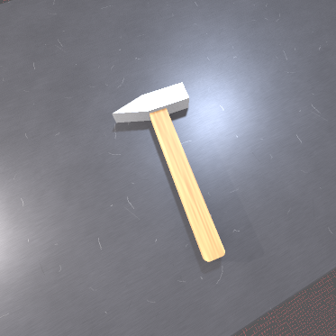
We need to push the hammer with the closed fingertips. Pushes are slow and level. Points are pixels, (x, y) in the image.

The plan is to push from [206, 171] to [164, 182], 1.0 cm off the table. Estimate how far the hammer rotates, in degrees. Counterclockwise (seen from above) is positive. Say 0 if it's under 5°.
-20

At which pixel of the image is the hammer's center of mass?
[160, 111]

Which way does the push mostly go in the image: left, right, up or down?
left
